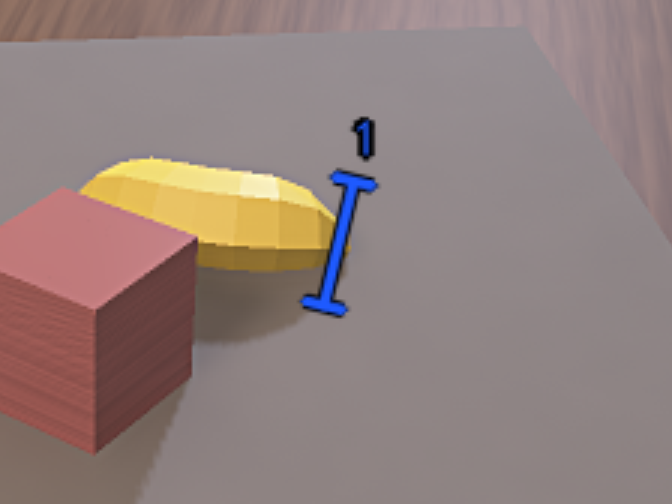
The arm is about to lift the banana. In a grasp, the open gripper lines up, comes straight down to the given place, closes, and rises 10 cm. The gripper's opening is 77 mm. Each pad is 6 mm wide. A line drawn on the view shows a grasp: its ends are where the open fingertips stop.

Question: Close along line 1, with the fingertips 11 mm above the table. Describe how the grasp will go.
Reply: A finger catches its edge, and pushes it aside.
